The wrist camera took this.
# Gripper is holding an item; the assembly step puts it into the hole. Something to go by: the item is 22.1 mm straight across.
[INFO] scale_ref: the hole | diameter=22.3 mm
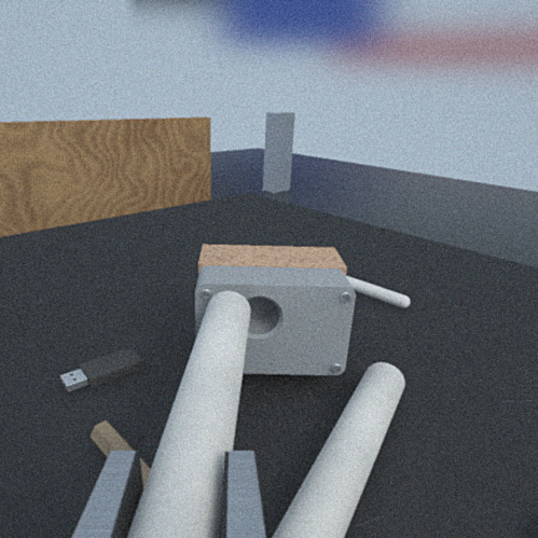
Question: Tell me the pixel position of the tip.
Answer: [228, 311]

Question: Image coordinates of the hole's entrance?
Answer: [258, 318]

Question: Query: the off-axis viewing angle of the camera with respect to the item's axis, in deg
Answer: 26.6°

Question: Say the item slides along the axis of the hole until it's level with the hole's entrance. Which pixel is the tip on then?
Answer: [229, 305]

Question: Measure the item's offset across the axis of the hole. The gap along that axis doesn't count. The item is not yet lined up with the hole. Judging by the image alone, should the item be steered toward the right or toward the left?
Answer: Toward the right

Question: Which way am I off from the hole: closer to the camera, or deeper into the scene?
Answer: Closer to the camera.

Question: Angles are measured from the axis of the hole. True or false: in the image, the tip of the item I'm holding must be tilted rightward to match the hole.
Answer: False

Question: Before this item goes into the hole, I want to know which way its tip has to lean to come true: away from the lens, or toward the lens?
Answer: Toward the lens
